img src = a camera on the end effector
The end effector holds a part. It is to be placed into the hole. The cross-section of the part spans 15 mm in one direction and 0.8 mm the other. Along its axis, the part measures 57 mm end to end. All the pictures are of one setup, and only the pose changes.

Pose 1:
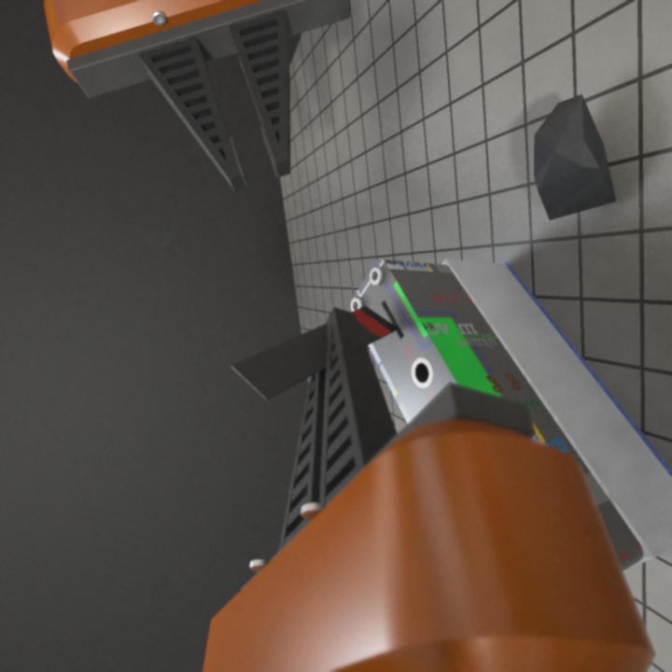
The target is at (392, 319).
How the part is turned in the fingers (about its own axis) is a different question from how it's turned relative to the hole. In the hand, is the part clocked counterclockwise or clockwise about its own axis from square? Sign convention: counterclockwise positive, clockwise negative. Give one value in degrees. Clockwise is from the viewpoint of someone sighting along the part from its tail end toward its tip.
15
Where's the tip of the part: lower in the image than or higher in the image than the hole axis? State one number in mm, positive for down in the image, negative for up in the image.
-1
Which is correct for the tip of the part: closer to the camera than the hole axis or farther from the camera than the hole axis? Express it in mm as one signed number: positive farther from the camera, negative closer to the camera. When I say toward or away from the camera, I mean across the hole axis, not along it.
2
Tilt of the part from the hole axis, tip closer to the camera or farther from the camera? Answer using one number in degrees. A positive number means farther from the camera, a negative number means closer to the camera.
12
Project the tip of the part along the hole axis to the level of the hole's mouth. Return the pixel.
(389, 317)
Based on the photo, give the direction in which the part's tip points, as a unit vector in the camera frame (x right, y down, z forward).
[0.67, -0.33, 0.66]

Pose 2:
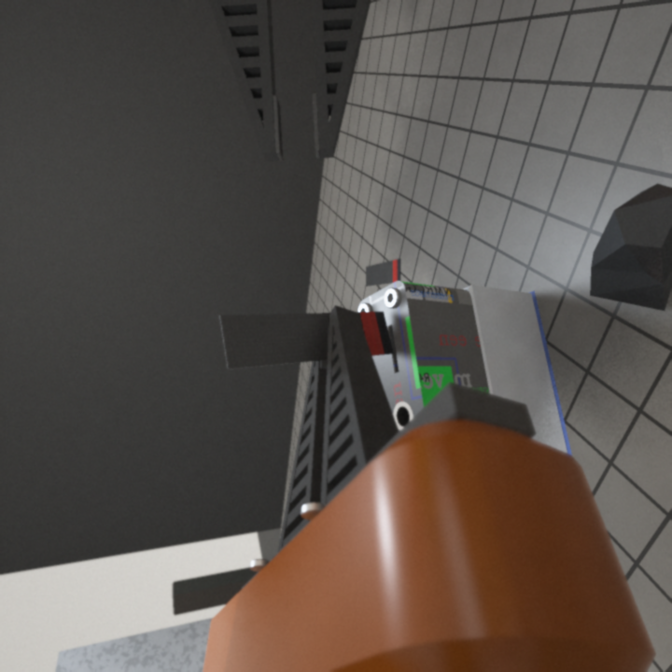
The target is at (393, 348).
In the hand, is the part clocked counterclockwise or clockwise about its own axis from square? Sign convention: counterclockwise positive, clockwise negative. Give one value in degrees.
-22
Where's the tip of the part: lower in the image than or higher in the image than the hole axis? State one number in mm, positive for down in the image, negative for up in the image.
-5
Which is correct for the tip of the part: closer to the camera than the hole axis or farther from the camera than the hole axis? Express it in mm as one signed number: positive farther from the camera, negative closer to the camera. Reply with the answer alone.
2
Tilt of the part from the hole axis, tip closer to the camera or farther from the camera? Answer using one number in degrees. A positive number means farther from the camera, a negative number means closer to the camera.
1
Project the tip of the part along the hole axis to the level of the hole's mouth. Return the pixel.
(390, 332)
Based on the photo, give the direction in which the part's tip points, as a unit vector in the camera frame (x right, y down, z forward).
[0.83, -0.05, 0.55]

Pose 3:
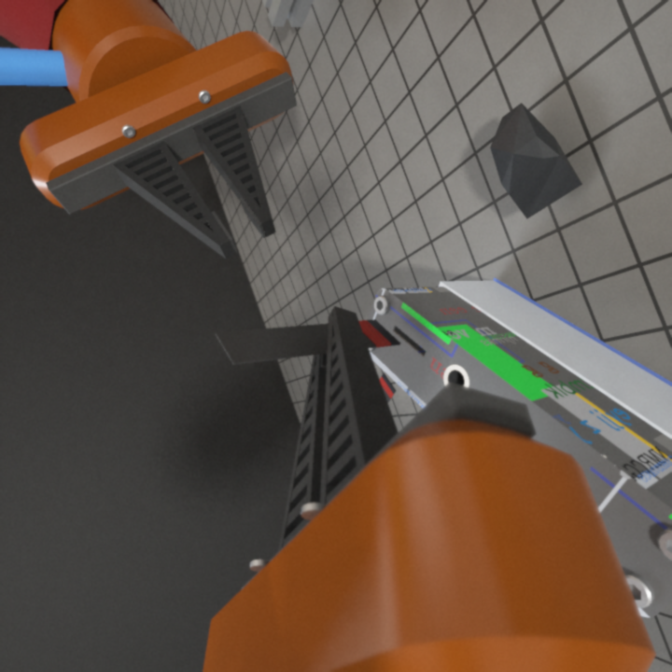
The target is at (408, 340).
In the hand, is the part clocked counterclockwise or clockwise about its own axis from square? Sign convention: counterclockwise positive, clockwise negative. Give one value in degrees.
18
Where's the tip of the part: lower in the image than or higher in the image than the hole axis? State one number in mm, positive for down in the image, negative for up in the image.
-4
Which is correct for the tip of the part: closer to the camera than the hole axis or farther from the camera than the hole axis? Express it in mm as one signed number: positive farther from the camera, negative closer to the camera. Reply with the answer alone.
4
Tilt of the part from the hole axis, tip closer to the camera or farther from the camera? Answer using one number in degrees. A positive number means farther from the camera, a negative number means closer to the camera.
-3
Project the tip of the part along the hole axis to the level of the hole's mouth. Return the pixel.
(399, 330)
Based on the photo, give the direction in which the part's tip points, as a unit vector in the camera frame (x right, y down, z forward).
[0.83, -0.08, 0.55]

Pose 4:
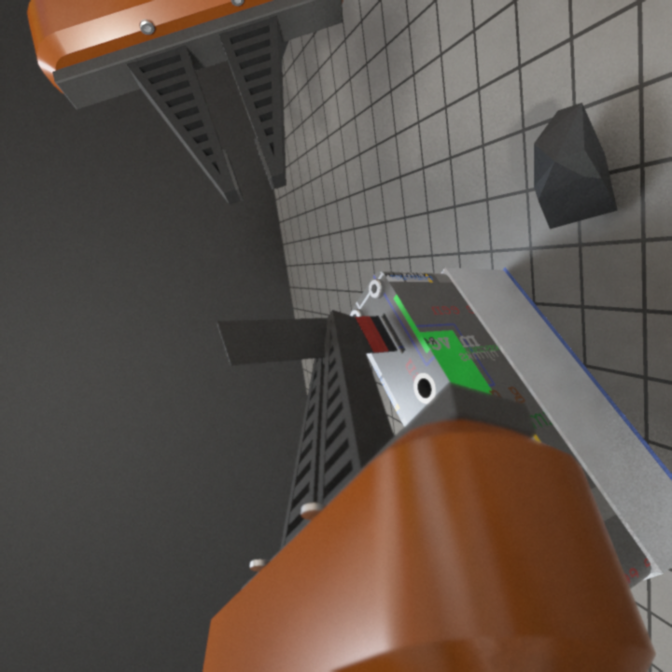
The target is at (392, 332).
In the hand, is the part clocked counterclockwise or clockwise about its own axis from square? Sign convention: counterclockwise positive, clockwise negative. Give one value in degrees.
0
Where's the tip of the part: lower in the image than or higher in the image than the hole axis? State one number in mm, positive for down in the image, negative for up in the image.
0
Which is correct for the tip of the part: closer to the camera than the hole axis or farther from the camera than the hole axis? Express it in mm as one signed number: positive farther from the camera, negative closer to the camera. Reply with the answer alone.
0
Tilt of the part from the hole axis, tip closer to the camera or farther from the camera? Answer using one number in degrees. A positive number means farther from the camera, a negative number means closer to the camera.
0
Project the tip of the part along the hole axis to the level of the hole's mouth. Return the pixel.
(392, 332)
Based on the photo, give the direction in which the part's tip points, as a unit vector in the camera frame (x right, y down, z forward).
[0.83, -0.05, 0.55]

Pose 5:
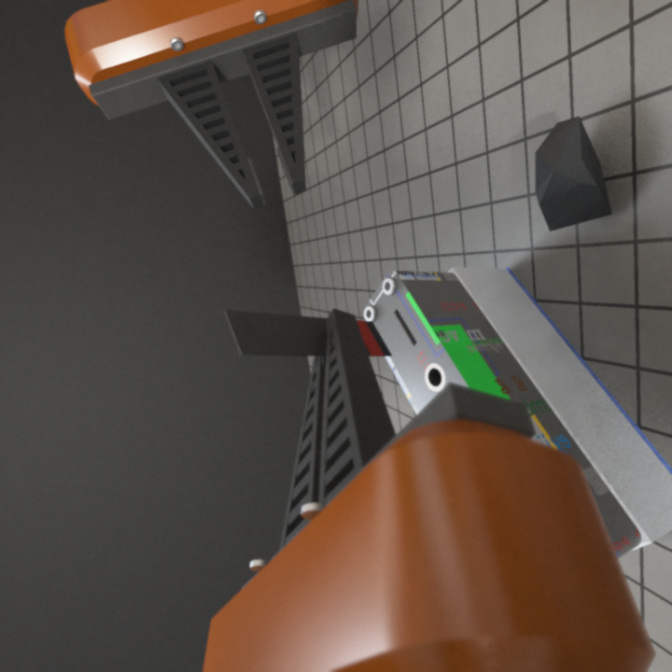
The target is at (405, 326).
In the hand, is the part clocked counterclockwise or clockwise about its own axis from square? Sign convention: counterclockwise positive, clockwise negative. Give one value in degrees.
0
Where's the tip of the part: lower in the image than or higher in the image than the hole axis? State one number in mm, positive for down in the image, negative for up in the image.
4
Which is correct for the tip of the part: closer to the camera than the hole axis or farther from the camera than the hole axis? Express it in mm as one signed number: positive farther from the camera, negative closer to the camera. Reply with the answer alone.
-4
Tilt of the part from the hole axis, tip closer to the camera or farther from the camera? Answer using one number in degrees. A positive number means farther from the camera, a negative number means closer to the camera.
9
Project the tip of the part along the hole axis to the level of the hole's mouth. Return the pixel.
(413, 336)
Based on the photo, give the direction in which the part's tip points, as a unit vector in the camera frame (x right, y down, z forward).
[0.74, 0.03, 0.67]

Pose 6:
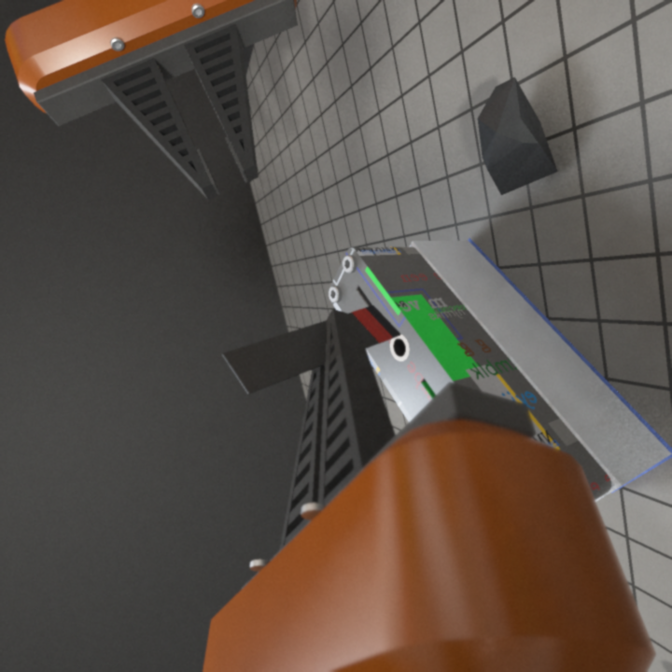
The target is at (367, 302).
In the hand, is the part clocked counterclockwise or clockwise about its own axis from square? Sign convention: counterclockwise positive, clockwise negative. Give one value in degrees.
7
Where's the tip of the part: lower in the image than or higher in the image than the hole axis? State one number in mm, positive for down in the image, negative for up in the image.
7
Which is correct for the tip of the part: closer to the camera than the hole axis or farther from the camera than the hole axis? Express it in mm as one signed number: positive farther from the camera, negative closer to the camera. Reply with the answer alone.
-15
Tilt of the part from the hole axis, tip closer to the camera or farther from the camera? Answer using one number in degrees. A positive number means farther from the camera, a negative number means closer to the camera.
2
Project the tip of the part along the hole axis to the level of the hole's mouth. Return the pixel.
(397, 318)
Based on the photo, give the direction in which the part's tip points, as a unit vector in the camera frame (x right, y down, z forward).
[0.78, -0.27, 0.57]

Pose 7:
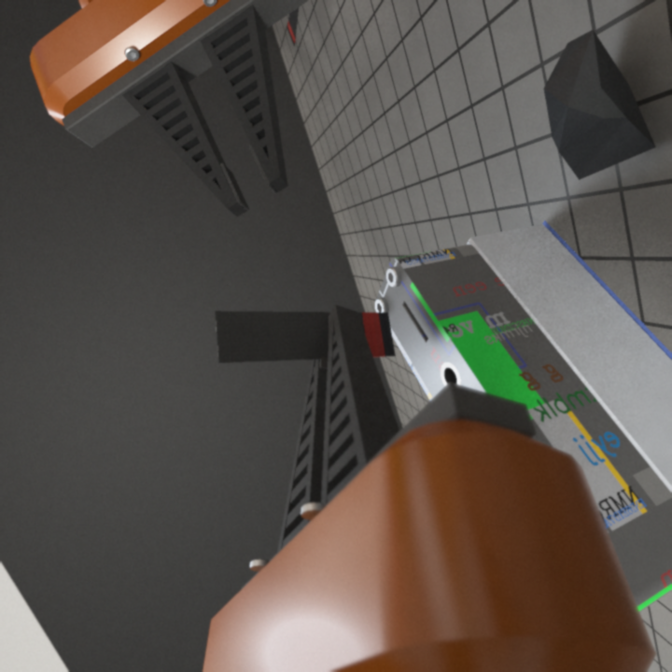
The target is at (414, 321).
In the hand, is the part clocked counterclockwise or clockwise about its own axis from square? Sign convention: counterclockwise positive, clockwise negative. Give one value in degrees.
-23
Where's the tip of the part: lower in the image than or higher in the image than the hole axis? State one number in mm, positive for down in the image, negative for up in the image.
2
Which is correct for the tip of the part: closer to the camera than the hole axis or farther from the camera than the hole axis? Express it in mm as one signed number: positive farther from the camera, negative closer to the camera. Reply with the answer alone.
4
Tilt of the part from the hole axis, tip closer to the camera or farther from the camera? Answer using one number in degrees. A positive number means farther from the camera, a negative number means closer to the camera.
5
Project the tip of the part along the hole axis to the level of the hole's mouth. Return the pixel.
(410, 329)
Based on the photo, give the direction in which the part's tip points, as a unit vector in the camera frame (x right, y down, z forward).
[0.90, -0.01, 0.44]

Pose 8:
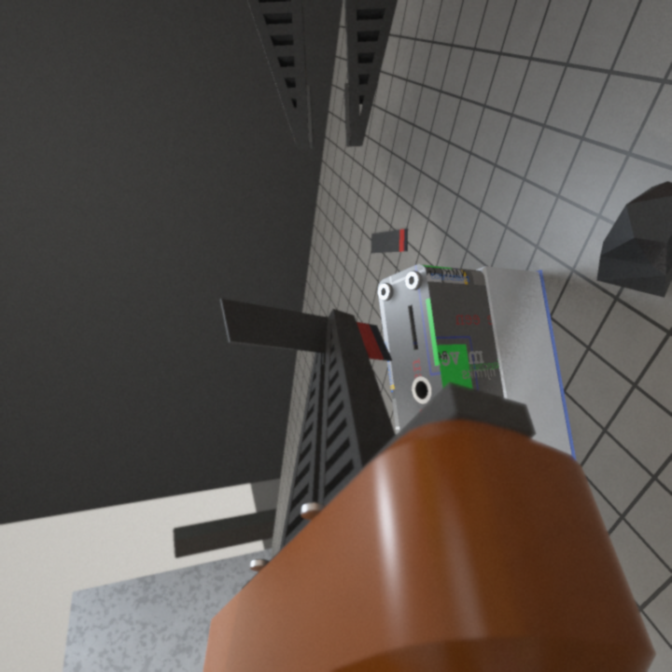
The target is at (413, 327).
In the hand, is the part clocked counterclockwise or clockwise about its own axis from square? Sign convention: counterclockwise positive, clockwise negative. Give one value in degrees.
0
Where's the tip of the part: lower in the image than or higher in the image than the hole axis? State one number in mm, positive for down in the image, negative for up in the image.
5
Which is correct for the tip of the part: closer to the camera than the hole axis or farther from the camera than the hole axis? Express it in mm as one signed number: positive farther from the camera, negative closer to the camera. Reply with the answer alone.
-2
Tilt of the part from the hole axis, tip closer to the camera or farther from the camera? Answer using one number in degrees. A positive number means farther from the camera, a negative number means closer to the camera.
2
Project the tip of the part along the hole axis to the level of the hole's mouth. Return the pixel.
(417, 341)
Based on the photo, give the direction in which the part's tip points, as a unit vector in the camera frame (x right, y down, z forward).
[0.80, 0.12, 0.59]
